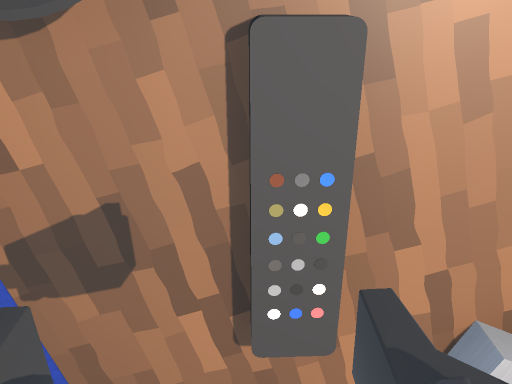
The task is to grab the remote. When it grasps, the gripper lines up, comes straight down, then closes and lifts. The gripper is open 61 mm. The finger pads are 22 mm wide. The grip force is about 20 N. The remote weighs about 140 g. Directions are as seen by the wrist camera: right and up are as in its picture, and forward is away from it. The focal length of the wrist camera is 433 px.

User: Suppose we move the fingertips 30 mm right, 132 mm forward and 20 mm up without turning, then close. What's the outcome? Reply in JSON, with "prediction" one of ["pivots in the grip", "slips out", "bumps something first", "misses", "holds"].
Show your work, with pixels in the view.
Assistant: Open fingertips: (232, 213) and (354, 208)
Their height above the table: 15 mm
Way in: clear.
The fingers overlap it by 4 mm from their tips.
Width at the pads: 48 mm
Once gripped, the pads press on it head-on.
Weight: about 140 g
Center of mass: (297, 208), 2 mm horizontally from the middle of where it's gripped
The pads can hold that.
Answer: {"prediction": "holds"}

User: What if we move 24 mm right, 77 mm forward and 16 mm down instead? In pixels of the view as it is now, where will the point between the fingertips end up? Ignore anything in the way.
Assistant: (292, 312)

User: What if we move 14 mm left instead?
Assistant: (128, 342)
